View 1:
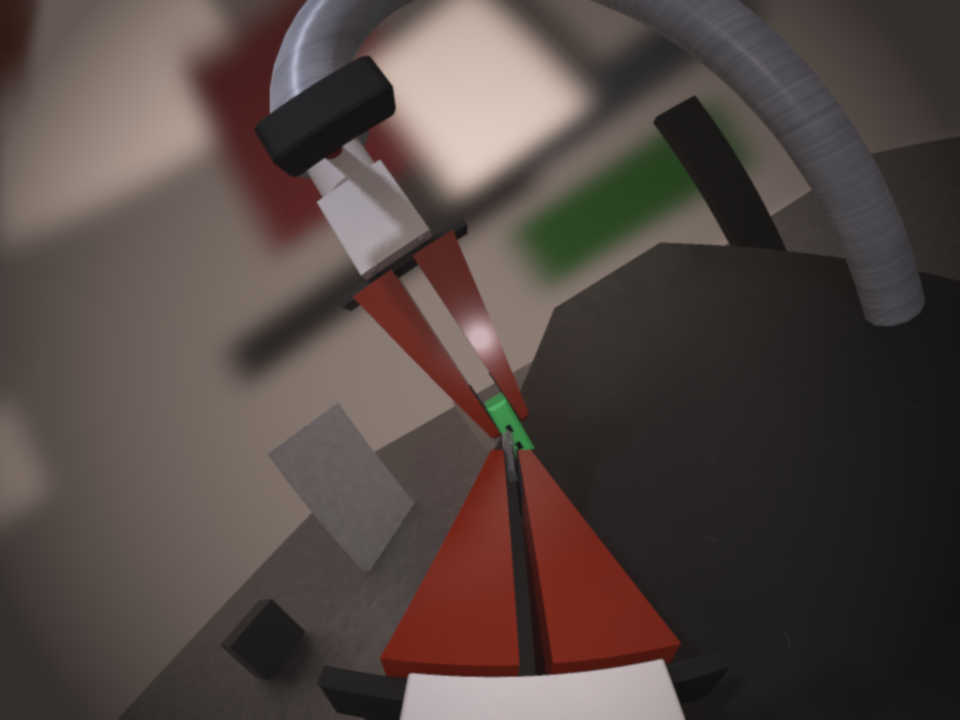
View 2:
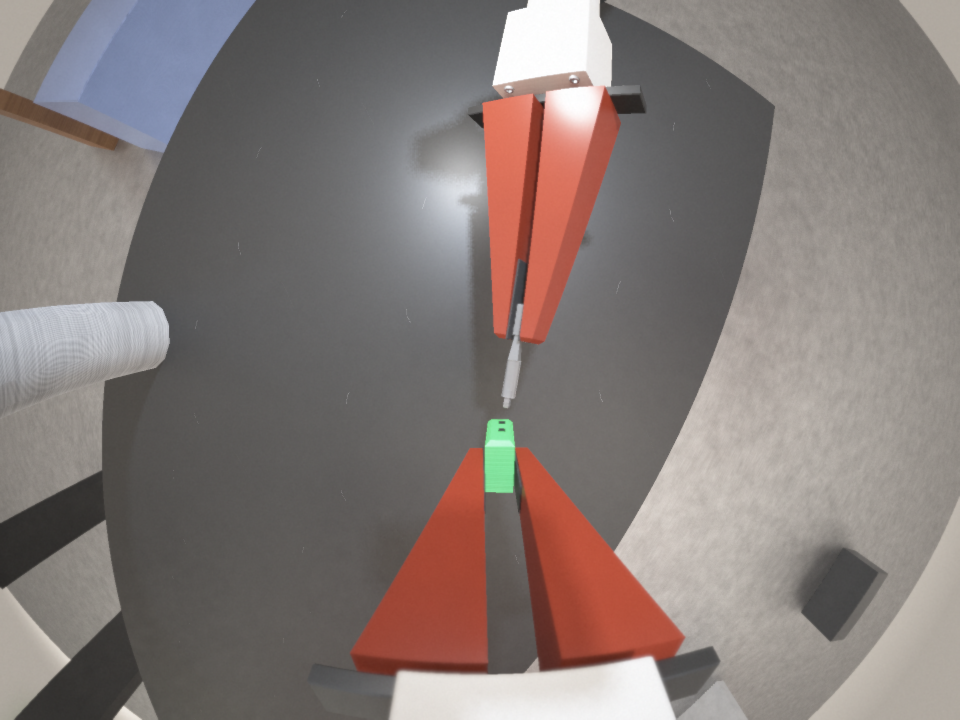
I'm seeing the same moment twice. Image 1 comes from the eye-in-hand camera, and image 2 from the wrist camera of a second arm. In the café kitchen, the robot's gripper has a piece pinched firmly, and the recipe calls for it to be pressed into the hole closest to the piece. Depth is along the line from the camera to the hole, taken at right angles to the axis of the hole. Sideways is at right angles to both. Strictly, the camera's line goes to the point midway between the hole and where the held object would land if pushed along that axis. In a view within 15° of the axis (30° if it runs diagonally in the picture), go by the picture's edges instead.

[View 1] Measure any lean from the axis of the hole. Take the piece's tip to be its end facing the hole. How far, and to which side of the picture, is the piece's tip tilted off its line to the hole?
8.2° to the right

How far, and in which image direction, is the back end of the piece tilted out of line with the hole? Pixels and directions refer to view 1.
8.2° to the left

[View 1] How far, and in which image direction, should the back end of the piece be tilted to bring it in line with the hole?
8.2° to the right

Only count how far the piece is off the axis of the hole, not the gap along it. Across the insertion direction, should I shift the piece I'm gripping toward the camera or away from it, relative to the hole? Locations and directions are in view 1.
I should shift it away from the camera.

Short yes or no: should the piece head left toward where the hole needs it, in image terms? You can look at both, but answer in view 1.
No

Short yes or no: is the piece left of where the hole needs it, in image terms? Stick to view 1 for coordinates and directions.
Yes

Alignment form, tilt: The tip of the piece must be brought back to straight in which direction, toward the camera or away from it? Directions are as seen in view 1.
The tip must be brought back 5.8° away from the camera.
